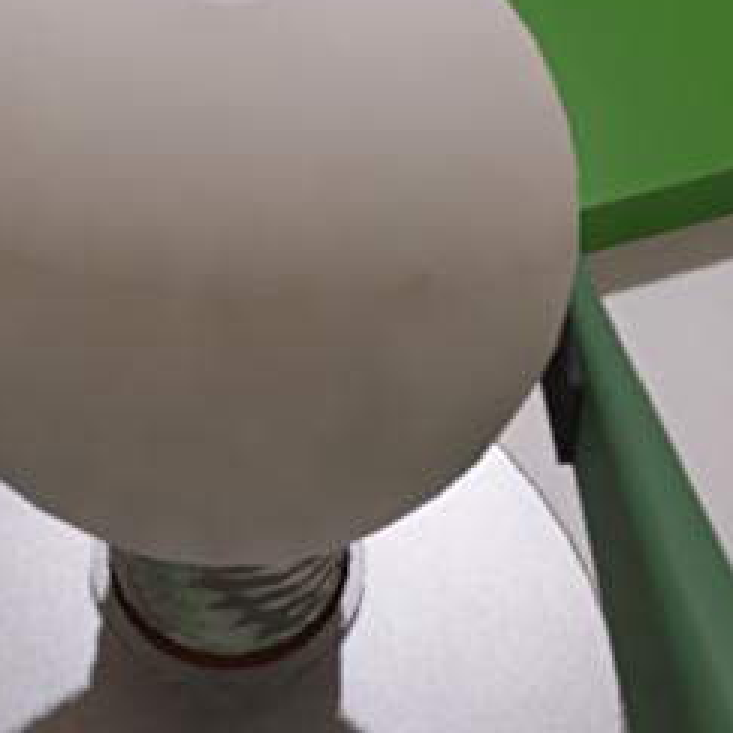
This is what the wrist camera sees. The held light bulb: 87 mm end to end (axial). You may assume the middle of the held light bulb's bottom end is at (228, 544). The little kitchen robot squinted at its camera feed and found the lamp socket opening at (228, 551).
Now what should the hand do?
It's lined up and straight, so slide it straight in.
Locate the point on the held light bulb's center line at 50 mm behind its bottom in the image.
(229, 274)
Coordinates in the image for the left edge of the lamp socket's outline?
(107, 551)
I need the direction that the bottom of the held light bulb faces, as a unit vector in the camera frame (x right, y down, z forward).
[0.00, 0.66, 0.75]
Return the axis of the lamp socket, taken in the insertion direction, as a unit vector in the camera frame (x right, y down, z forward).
[0.00, 0.66, 0.75]
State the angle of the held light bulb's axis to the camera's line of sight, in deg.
27°
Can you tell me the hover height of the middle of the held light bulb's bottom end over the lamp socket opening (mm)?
1.4 mm
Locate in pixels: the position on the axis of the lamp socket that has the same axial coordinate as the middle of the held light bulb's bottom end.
(228, 545)
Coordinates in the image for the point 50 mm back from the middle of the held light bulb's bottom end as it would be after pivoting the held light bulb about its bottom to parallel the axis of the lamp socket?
(228, 274)
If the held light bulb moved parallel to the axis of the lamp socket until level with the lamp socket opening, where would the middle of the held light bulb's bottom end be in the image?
(228, 550)
